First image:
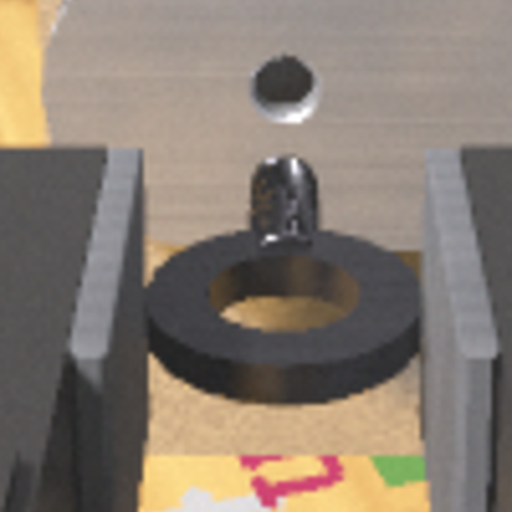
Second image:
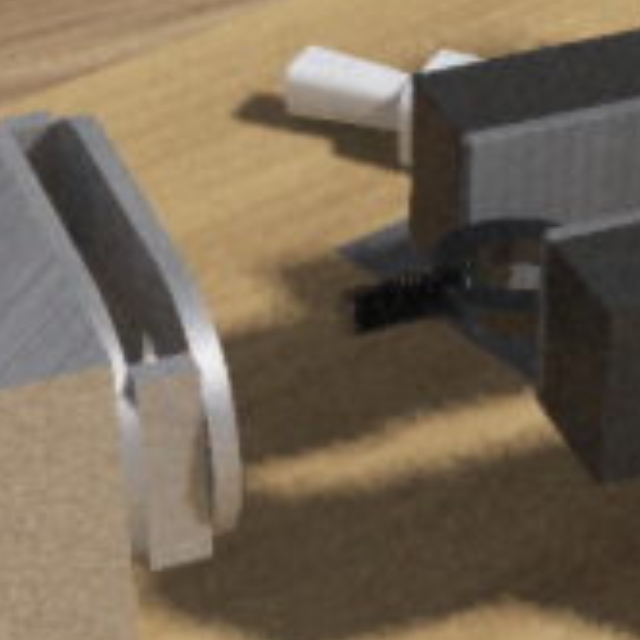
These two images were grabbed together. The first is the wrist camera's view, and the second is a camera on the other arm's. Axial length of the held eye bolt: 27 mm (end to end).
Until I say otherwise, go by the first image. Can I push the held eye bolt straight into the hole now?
Yes. It's lined up and straight, so push it straight in.
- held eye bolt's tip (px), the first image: [284, 184]
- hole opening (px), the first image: [284, 89]
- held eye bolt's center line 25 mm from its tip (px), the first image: [284, 368]
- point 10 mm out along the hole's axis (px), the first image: [284, 140]
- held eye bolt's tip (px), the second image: [344, 314]
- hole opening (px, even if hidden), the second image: [175, 353]
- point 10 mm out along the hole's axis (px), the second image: [272, 331]
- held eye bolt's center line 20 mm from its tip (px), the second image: [530, 272]
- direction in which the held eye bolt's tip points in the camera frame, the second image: [-0.95, 0.24, -0.21]
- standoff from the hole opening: 17.6 mm
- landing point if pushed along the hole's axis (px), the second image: [175, 353]
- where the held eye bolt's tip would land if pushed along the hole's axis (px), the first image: [284, 89]
